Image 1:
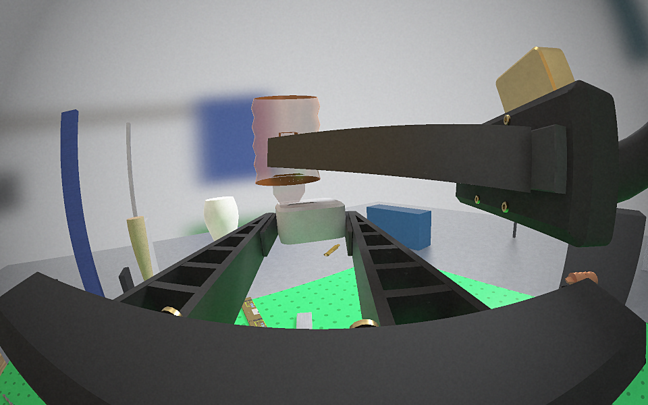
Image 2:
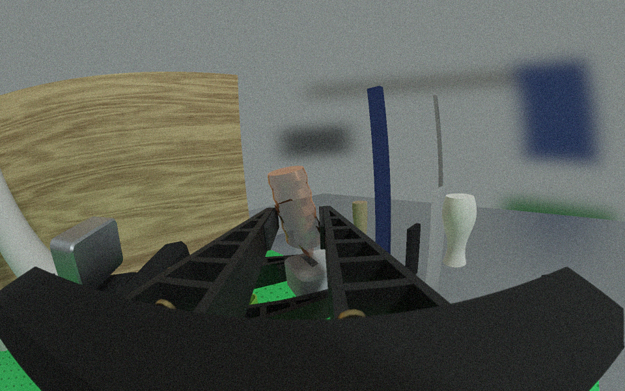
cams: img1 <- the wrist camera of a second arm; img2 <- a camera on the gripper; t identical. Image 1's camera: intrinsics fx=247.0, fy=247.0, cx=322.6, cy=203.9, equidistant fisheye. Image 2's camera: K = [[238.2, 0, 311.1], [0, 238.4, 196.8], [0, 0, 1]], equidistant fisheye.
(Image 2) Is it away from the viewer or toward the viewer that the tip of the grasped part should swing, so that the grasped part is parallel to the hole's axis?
toward
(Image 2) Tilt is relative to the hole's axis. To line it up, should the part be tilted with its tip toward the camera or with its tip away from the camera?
Tilt it 4.6° with its tip toward the camera.
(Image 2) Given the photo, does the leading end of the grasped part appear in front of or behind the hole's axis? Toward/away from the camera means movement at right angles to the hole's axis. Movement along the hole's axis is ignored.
behind
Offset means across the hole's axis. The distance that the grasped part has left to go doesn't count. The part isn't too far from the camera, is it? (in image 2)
Yes, it is.
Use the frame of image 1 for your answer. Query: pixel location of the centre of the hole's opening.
(302, 203)
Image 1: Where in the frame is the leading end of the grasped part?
(289, 202)
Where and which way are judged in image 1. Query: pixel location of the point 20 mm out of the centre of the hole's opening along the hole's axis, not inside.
(300, 166)
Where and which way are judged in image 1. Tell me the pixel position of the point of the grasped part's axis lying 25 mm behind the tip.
(287, 156)
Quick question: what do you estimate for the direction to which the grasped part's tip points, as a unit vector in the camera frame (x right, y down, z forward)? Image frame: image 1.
[0.01, 0.95, 0.32]
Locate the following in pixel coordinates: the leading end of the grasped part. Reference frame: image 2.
(308, 254)
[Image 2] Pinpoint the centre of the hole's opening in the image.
(310, 260)
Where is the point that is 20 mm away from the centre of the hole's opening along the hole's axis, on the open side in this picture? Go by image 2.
(307, 230)
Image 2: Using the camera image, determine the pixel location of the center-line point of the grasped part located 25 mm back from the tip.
(298, 219)
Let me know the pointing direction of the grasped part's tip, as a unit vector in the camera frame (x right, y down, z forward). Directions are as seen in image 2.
[0.24, 0.94, 0.26]
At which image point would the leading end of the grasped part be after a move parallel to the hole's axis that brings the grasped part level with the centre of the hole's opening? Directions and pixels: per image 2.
(308, 255)
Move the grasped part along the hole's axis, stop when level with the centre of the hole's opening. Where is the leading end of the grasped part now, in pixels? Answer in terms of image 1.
(289, 204)
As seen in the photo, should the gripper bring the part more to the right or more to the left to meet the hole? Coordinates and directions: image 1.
It should bring it more to the right.
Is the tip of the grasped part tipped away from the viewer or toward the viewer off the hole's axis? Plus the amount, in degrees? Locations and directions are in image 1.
10.7° away
